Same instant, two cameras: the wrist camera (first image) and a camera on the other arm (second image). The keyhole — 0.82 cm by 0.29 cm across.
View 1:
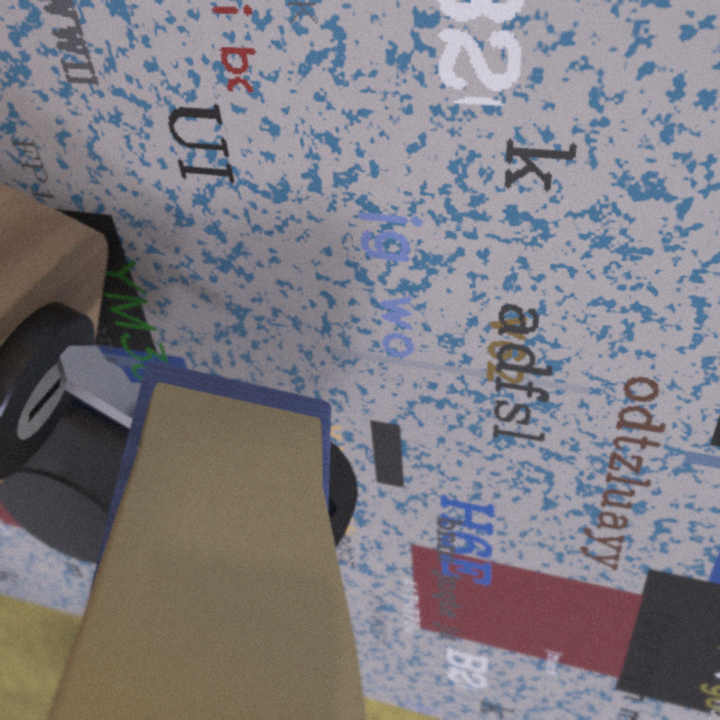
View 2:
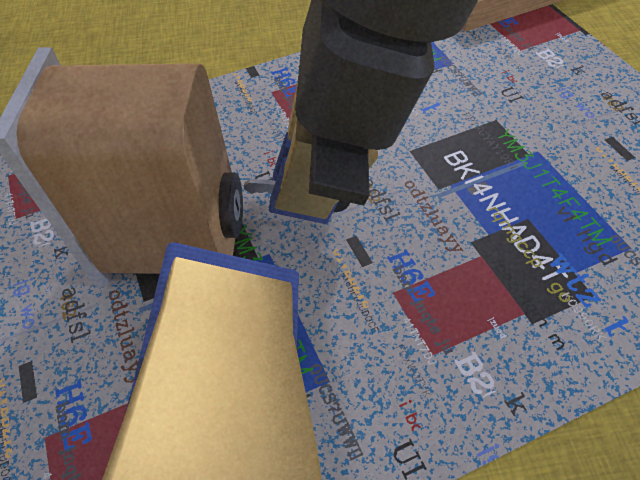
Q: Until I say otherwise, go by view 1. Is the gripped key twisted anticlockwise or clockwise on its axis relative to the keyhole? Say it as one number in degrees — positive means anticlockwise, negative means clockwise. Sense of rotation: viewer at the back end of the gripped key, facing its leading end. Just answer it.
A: -1
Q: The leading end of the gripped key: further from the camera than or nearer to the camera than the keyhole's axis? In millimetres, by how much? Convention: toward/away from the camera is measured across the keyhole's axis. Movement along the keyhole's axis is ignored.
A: nearer, 9 mm
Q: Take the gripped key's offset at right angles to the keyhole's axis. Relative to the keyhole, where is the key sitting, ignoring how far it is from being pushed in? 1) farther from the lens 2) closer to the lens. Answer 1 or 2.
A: 2
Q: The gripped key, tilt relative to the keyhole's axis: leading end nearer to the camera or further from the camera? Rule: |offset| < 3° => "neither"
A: nearer
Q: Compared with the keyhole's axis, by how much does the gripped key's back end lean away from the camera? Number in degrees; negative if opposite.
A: 5
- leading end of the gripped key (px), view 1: [63, 355]
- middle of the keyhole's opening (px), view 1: [44, 399]
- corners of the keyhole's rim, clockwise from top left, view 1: [60, 375], [59, 386], [28, 423], [28, 412]
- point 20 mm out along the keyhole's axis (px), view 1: [161, 458]
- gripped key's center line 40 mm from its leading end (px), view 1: [299, 498]
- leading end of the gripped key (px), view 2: [244, 186]
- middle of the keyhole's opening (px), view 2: [237, 205]
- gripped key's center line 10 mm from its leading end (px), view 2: [266, 187]
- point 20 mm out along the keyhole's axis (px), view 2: [282, 205]
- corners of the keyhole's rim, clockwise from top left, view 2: [235, 196], [238, 208], [238, 213], [235, 201]
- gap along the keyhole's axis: 2 mm
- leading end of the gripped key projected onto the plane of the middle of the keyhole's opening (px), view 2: [240, 186]
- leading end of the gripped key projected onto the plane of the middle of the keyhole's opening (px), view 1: [51, 349]
